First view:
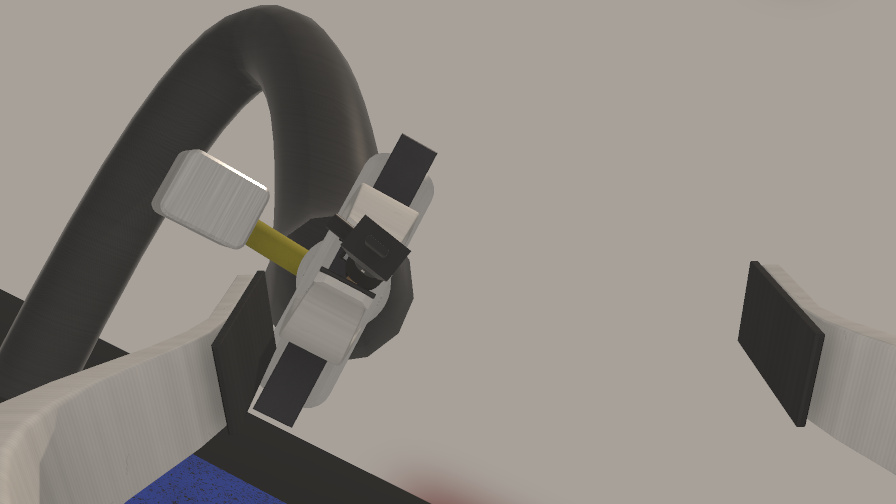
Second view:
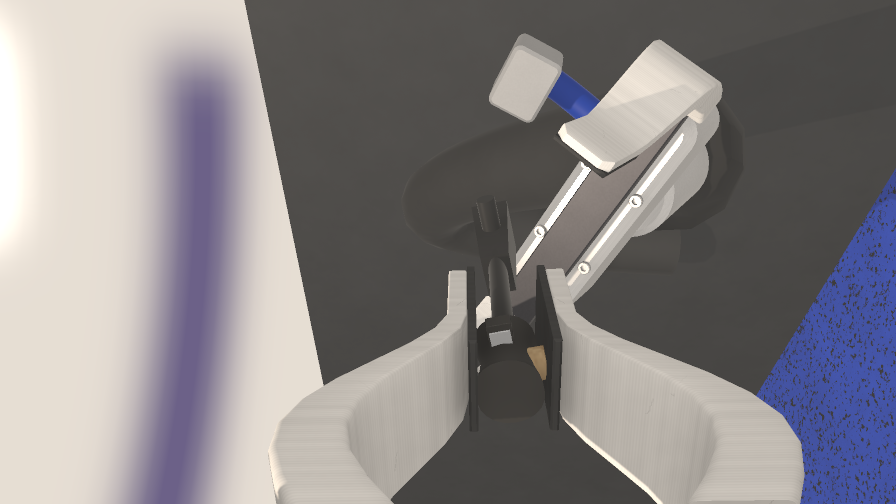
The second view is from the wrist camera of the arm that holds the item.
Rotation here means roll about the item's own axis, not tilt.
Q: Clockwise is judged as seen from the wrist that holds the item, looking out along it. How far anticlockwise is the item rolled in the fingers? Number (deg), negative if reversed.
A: +11

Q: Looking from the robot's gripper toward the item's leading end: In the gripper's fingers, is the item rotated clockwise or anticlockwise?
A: anticlockwise
